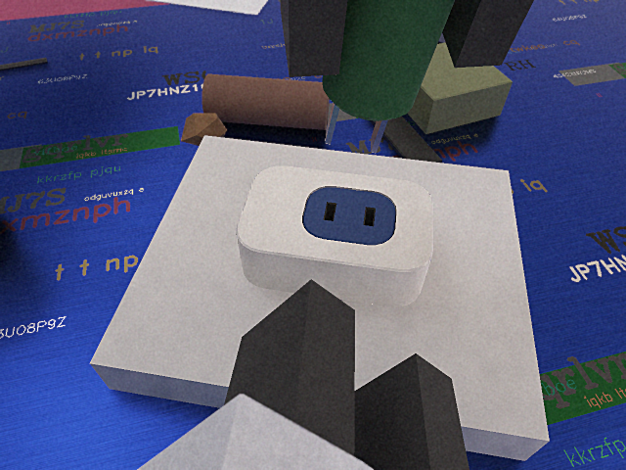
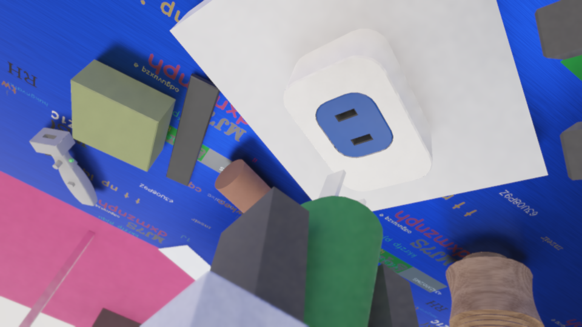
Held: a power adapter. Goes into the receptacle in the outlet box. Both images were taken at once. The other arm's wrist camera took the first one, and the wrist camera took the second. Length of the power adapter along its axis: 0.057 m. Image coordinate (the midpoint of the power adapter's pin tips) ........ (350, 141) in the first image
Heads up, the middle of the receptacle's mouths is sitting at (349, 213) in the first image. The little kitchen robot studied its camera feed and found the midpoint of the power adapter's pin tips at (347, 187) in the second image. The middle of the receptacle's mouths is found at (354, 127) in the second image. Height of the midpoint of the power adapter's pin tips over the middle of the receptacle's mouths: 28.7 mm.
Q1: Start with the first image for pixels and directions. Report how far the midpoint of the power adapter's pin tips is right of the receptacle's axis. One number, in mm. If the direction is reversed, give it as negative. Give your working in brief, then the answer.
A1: Tip at (350, 141), receptacle at (349, 213)
Gap along the axis ≈ 28.7 mm
Pushed straight in, it lands at (344, 213)
Its miss has a component of 5.6 px left
Scale that way ≈ 3.13 px/mm
Offset = 5.6 / 3.13 = 1.8 mm
=> -1.8

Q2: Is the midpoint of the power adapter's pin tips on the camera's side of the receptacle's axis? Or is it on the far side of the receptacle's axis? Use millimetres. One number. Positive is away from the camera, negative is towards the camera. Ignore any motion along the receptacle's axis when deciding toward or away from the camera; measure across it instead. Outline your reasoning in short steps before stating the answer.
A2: The first image: tip at (350, 141), receptacle at (349, 213)
The second image: tip at (347, 187), receptacle at (354, 127)
Let g be the gap along the axis, d the offset away from the first image's camera, and s the offset to the right in the first image
s ≈ -1.8 mm
In the first image it looks 19.7 mm out along the axis: 0.69 g + 0.73 d + 0.01 s = 19.7
In the second image it looks 1.0 mm across the axis (right is positive): -0.8 d - 0.6 s = 1.0
Solving: g = 28.5 mm, d = 0.1 mm
=> 0.1

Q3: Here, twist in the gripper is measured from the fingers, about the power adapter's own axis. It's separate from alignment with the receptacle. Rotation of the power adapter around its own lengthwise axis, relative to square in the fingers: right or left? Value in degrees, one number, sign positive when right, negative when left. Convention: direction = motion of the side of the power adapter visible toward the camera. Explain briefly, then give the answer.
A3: Across its tip, its midline runs from (325, 136) to (375, 146)
Square in the fingers, that would run from (325, 140) to (375, 143)
So it's rolled about 12° left
=> -12

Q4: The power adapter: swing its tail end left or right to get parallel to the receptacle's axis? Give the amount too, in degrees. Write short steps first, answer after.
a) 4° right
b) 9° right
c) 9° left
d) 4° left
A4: Tip at (350, 141)
30 mm back along its center line: (381, 39)
If it were straight, that would be at (360, 36)
The difference has a component of 21.5 px right
At about 4.43 px/mm, that's 21.5 / 4.43 = 4.9 mm
Its tail end leans asin(4.9 / 30) = 9° that way, so its tip points left
=> c

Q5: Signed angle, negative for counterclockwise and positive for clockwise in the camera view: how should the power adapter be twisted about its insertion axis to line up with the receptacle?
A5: 5°

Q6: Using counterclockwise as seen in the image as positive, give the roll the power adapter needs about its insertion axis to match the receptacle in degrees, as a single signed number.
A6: -5
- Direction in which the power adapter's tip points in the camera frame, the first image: [-0.17, 0.62, 0.76]
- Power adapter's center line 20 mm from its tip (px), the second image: (333, 232)
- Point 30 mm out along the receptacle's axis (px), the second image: (344, 187)
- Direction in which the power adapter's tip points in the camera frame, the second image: [0.31, -0.58, 0.75]
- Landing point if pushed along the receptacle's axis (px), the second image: (356, 131)

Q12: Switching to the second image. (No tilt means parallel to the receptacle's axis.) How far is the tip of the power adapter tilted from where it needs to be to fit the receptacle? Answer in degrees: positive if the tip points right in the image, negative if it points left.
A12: +5°

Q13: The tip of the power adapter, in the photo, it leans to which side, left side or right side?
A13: right
